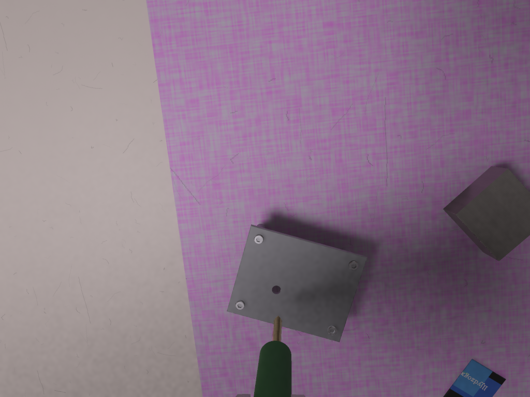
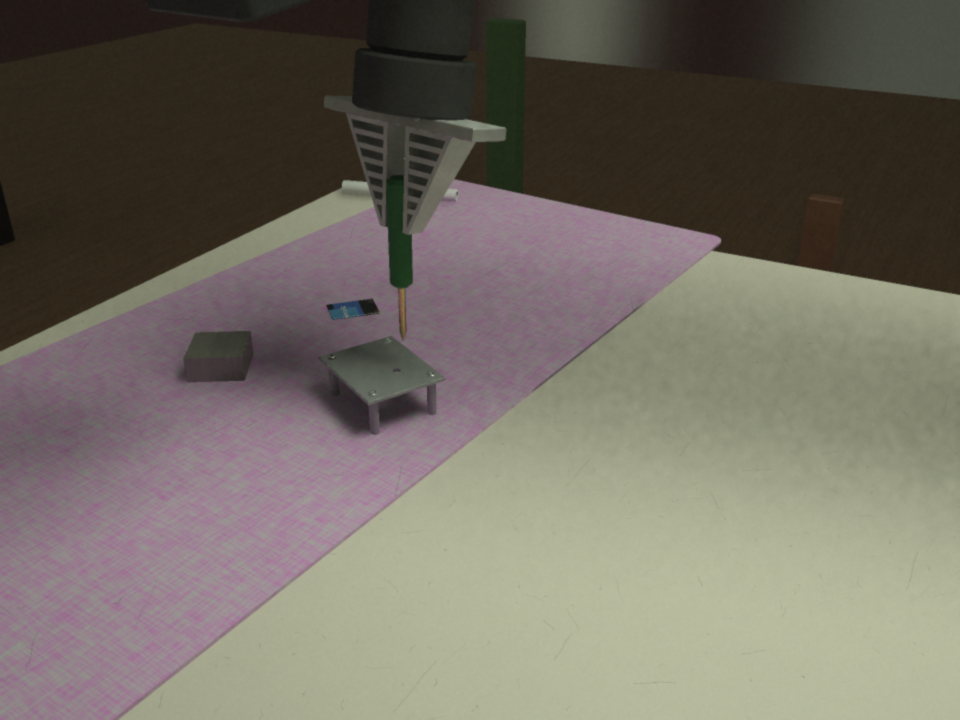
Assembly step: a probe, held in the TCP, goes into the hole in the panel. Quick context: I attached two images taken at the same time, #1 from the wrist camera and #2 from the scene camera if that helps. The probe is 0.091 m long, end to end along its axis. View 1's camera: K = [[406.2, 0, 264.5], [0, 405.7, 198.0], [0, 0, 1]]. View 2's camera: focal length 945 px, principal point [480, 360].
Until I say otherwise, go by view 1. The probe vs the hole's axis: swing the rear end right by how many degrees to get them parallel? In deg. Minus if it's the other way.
2.0

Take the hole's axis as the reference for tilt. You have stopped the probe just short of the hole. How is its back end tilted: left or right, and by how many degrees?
Left, 2.0°

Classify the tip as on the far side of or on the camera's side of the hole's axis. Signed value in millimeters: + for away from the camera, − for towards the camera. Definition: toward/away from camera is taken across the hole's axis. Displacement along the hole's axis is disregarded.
6.8

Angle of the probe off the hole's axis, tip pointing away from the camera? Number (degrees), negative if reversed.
0.9
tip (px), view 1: [278, 316]
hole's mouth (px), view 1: [276, 289]
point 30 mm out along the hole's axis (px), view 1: [276, 316]
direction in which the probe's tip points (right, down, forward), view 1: [0.06, -0.14, 0.99]
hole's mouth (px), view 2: [396, 370]
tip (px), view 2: [403, 341]
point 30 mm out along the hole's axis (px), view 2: [394, 320]
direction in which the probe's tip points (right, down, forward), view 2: [-0.01, 0.86, 0.51]
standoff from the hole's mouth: 14.8 mm
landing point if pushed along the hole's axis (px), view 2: [404, 365]
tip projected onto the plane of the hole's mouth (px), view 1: [278, 302]

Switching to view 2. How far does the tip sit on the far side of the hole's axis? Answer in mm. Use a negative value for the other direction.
5.3

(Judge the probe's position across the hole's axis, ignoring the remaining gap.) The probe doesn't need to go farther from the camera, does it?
No, it doesn't.
